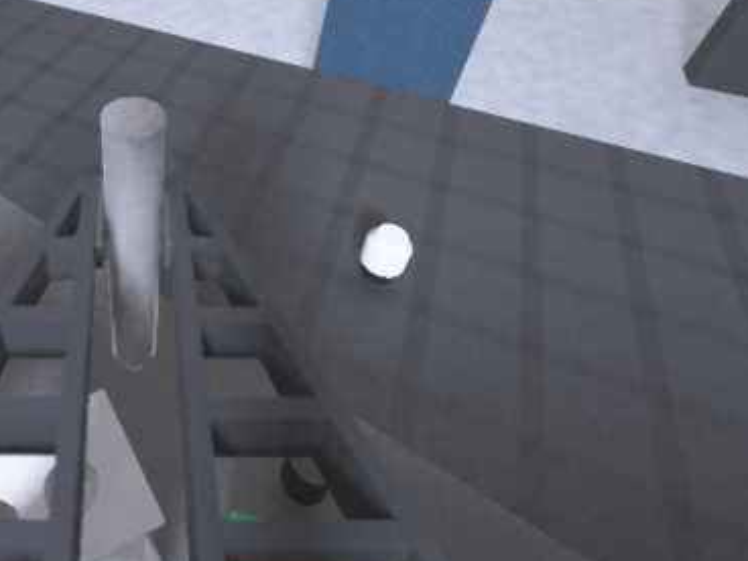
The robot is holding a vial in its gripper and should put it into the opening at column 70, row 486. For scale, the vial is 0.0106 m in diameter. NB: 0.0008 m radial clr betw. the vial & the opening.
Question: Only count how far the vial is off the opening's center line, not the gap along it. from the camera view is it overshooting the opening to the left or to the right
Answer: to the right

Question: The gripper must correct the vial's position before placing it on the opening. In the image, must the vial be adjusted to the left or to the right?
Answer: To the left

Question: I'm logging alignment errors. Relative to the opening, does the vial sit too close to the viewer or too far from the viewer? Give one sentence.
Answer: It sits too far from the viewer.

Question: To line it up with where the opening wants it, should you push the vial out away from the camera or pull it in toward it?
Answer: Pull in

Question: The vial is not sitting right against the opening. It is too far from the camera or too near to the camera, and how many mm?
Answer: Too far from the camera, by 24 mm.
